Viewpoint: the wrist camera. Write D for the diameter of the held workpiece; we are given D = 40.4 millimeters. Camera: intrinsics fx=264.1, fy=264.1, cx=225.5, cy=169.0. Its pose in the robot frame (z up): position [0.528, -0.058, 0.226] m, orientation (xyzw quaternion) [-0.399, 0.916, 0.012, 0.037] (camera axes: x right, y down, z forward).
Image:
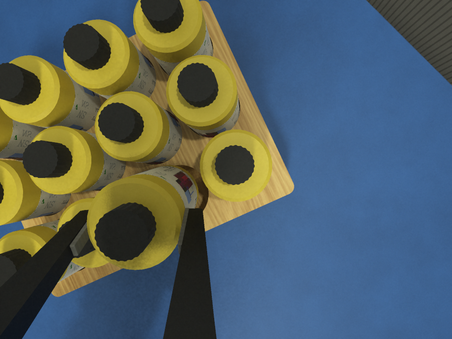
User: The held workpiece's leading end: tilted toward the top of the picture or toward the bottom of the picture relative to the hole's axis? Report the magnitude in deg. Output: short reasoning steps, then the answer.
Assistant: Leading end at (170, 192)
50 mm back along its center line: (151, 209)
If it were straight, that would be at (143, 200)
The difference has a component of 10.9 px toward the bottom of the picture
At about 1.9 px/mm, that's 10.9 / 1.9 = 5.7 mm
Its rear end leans asin(5.7 / 50) = 7° that way, so its leading end points toward the top of the picture
Answer: Up, 7°
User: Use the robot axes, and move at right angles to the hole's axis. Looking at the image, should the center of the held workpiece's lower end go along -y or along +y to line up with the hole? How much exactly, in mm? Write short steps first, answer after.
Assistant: Move toward the bottom of the picture ≈ 2.5 mm, along [-0.90, 0.43, 0.00]
Move to the far side ≈ -5.4 mm, along [0.43, 0.90, 0.00]
y: 2.5 × 0.43 + -5.4 × 0.9 = -3.8 mm
Answer: -y, 3.8 mm
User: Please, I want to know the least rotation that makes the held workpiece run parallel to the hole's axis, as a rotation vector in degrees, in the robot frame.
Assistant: [0, 7, 0]
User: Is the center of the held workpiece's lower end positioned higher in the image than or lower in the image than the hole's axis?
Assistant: Higher
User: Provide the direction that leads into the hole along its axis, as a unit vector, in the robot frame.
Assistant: [0.00, 0.00, -1.00]
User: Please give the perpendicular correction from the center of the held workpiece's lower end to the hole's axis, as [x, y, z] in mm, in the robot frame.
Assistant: [-4.6, -3.8, 0.0]
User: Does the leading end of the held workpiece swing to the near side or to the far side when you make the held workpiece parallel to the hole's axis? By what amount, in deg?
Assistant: Near side, 3°
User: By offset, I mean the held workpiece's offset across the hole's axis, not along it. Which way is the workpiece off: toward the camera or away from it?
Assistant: Away from the camera, 5.4 mm.
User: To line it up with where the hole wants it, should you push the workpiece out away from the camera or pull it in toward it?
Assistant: Pull in
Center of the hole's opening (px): (180, 193)
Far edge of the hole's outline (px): (153, 201)
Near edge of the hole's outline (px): (207, 185)
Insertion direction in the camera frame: [0.08, 0.01, 1.00]
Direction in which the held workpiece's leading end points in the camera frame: [0.00, -0.09, 1.00]
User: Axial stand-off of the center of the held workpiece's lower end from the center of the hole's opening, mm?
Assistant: Can't tell exactly at this size: probably 0 to 21 mm. A closer look would settle it.
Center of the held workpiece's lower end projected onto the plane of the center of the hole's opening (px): (172, 192)
